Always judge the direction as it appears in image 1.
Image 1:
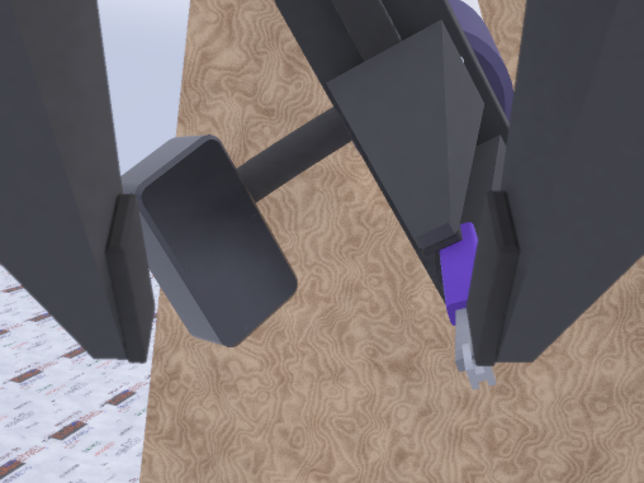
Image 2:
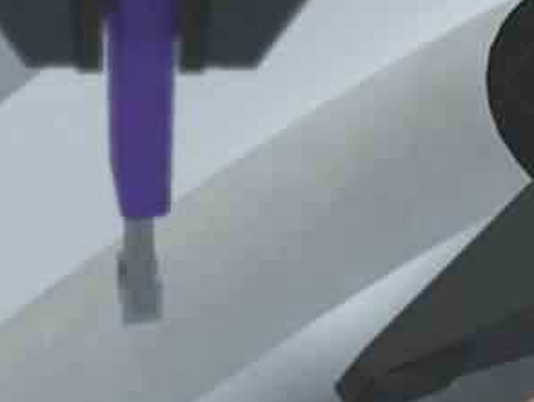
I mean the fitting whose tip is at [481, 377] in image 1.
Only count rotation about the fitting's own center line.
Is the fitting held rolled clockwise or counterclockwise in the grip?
Clockwise
